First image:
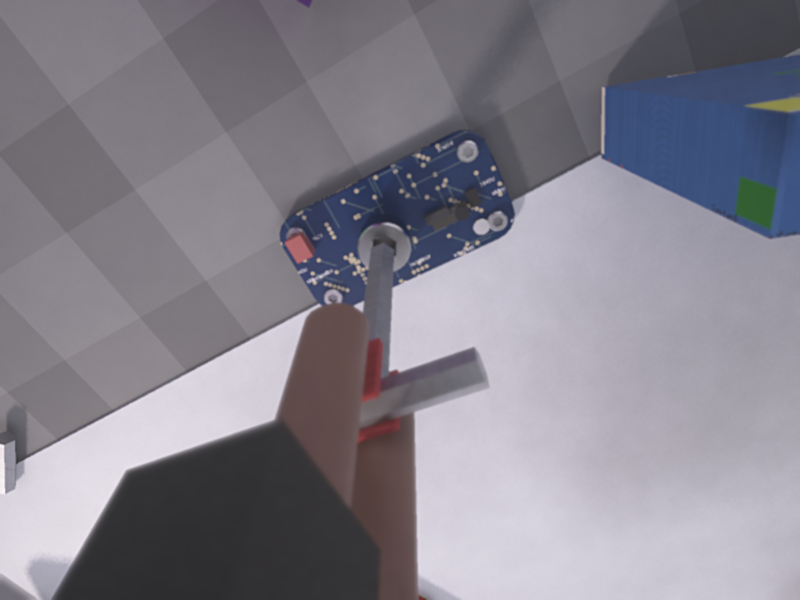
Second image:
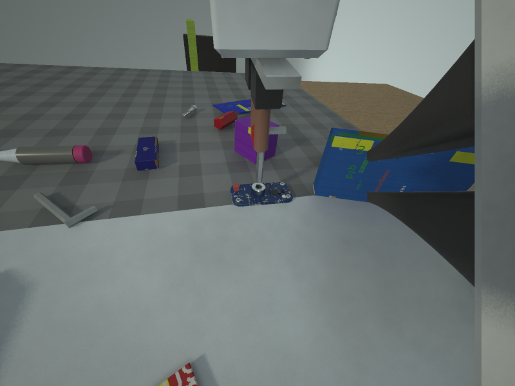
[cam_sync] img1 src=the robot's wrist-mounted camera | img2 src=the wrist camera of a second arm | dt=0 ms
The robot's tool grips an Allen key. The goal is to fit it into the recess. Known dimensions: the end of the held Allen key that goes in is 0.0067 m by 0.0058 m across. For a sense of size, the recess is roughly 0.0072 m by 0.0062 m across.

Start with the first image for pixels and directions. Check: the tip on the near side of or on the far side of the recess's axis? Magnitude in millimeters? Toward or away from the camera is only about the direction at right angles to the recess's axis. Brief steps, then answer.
The first image: tip at [382, 254], recess at [384, 249]
The second image: tip at [258, 181], recess at [258, 186]
Let g be the gap along the axis, d the offset away from the first image's camera, and s the offset to the right in the first image
s ≈ -0.4 mm
In the first image it looks 1.3 mm out along the axis: 0.33 g + 0.94 d = 1.3
In the second image it looks 5.0 mm out along the axis: 0.79 g - 0.6 d - 0.15 s = 5.0
Solving: g = 5.8 mm, d = -0.6 mm
So: 0.6 mm to the near side

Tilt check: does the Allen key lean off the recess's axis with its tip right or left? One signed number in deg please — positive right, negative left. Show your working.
Tip at [382, 254]
50 mm back along its center line: [370, 385]
If it were straight, that would be at [375, 359]
The difference has a component of 3.7 px left
At about 6.05 px/mm, that's 3.7 / 6.05 = 0.6 mm
Its rear end leans asin(0.6 / 50) = 1° that way, so its tip points right
So: 1

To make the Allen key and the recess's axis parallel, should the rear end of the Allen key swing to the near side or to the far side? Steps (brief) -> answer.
Tip at [382, 254]
50 mm back along its center line: [370, 385]
If it were straight, that would be at [375, 359]
The difference has a component of 27.6 px to the far side
At about 5.12 px/mm, that's 27.6 / 5.12 = 5.4 mm
Its rear end leans asin(5.4 / 50) = 6° that way, so its tip points to the near side
So: near side

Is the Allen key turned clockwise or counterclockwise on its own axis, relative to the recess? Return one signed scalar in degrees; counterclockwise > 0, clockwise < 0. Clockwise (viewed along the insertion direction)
-3
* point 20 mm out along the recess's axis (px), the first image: [382, 278]
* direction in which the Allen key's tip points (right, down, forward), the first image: [0.01, -0.52, 0.86]
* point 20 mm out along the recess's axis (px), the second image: [260, 169]
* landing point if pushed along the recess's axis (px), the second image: [258, 186]
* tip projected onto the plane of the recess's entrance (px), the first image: [382, 246]
